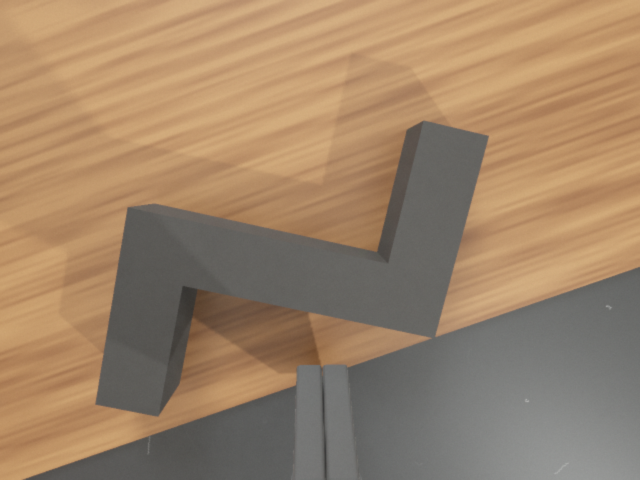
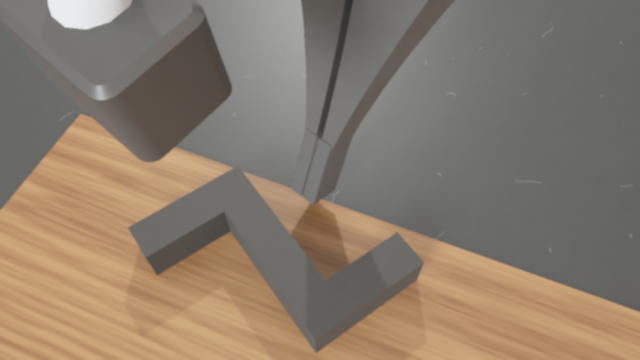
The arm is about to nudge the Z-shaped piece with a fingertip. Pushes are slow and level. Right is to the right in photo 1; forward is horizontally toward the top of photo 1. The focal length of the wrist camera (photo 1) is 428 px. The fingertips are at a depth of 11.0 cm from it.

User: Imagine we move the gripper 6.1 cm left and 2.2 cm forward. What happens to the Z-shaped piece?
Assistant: It slides, and turns clockwise by about 20° (seen from above).

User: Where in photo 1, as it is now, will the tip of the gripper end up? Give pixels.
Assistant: [75, 306]

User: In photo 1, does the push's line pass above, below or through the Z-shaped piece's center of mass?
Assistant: Below it
